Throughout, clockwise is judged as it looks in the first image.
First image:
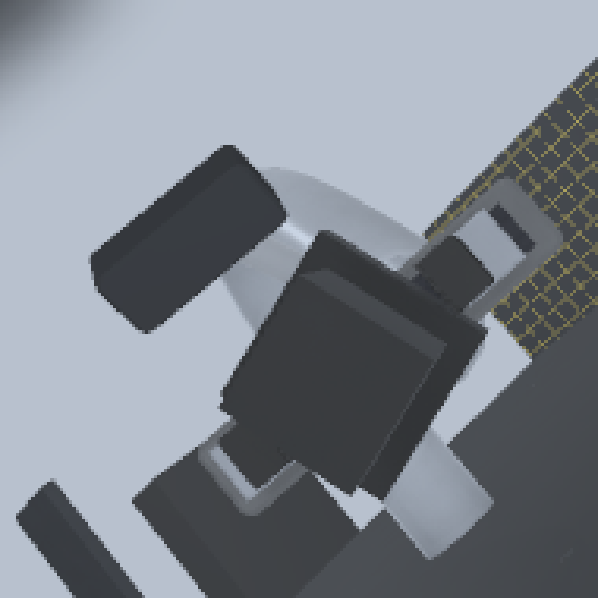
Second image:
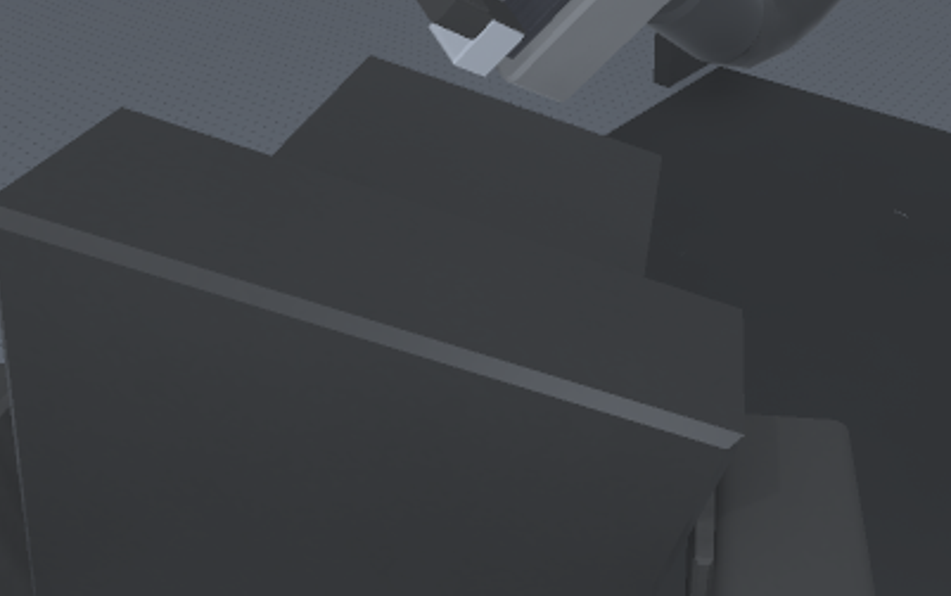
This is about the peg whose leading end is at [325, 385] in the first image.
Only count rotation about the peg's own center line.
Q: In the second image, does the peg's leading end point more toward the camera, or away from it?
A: Away
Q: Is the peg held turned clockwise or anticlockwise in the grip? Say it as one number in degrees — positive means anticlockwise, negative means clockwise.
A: 17
